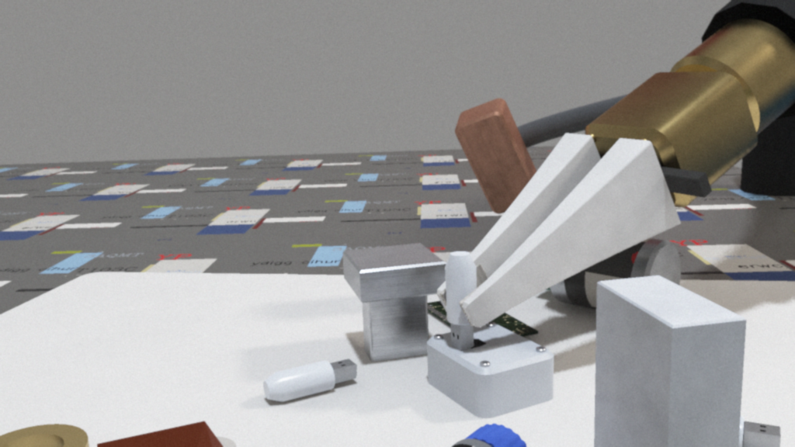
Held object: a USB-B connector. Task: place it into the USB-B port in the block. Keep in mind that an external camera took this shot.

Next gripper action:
Move the USB-B connector 4.6 mm right and 4.7 mm away from the camera. Then guide it straight in.
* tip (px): [463, 346]
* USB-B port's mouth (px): [473, 343]
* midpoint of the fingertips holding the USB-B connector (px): [455, 310]
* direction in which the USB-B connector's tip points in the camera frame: [0.05, 0.98, 0.19]
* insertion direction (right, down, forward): [0.04, 0.98, 0.21]
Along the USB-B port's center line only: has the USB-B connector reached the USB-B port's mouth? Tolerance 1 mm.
yes
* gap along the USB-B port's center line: 0.2 mm
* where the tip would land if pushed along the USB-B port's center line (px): [463, 347]
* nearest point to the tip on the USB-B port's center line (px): [473, 342]
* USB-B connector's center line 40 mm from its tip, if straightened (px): [461, 258]
